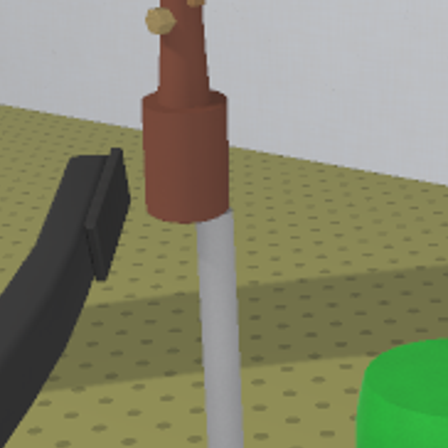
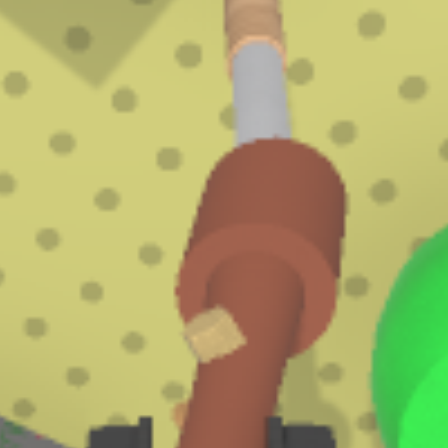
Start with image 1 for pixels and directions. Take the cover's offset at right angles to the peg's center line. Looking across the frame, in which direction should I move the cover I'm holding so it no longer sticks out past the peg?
To the right.
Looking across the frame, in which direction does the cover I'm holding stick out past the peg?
To the left.
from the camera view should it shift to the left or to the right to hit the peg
to the right
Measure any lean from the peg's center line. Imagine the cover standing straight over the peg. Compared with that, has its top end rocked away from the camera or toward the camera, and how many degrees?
Toward the camera, 7 degrees.
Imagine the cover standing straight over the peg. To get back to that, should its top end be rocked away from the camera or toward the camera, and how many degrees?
Away from the camera, 7 degrees.
